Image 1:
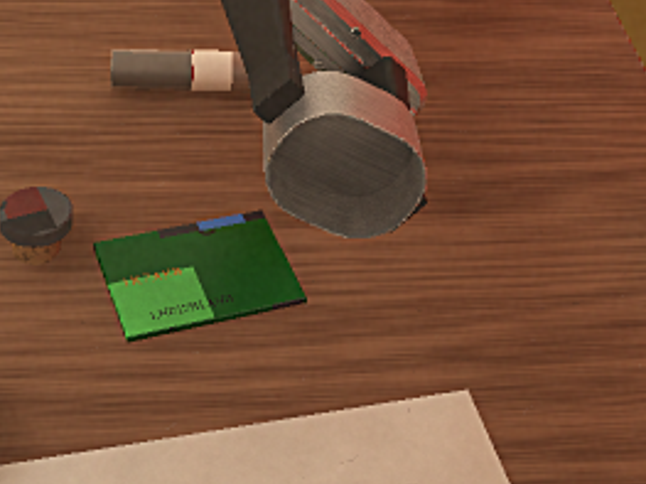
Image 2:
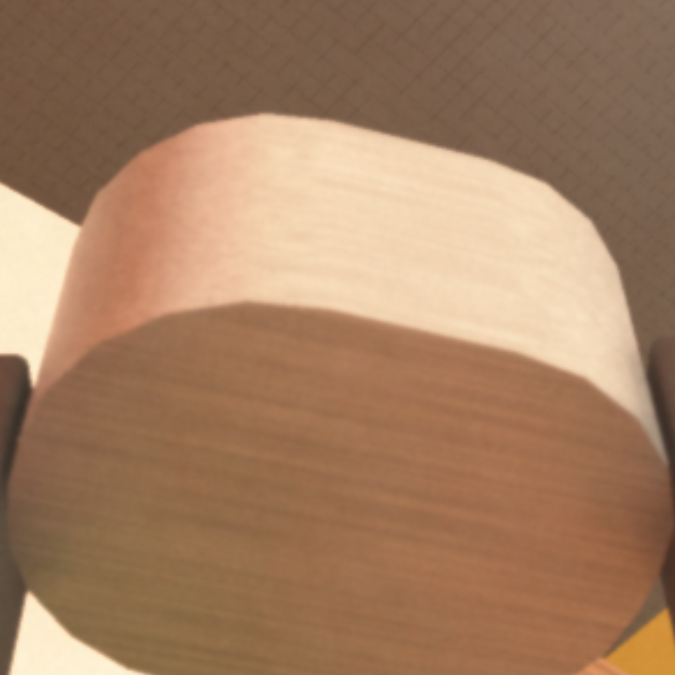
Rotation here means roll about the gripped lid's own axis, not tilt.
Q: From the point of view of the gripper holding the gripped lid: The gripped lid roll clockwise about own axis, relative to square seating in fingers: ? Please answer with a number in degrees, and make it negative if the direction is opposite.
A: 17

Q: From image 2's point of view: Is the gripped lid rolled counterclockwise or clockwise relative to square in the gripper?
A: clockwise

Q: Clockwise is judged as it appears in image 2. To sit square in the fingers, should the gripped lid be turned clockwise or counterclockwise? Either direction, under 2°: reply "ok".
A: counterclockwise

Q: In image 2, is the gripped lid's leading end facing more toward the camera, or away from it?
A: away
